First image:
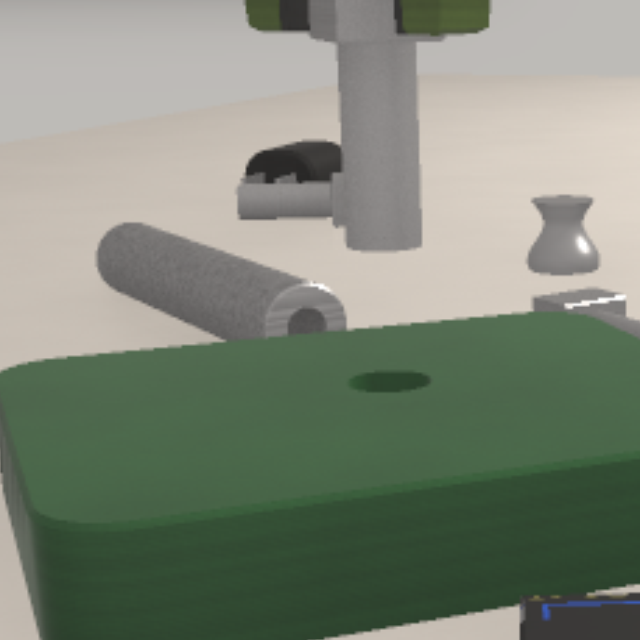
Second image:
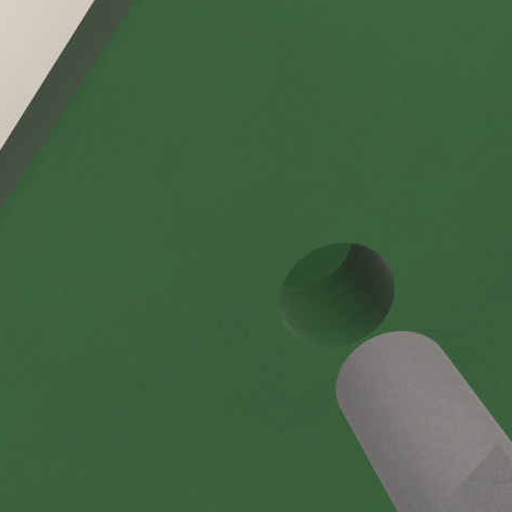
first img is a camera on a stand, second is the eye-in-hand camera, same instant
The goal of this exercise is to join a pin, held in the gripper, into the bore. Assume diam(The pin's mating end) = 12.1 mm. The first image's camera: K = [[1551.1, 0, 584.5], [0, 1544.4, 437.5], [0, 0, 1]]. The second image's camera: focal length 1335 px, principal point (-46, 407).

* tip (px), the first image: (384, 245)
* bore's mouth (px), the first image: (389, 381)
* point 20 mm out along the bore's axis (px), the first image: (383, 260)
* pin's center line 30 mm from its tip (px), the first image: (376, 52)
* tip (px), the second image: (392, 382)
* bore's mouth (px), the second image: (336, 296)
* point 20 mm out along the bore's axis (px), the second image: (384, 371)
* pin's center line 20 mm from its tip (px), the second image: (456, 481)
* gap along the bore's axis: 22.5 mm
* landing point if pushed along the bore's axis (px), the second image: (338, 295)
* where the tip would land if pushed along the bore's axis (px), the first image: (390, 381)
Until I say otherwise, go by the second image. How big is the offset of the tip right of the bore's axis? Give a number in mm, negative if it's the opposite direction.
0.1
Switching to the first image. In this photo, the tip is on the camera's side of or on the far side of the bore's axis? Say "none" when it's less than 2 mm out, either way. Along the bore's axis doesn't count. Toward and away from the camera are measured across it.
none
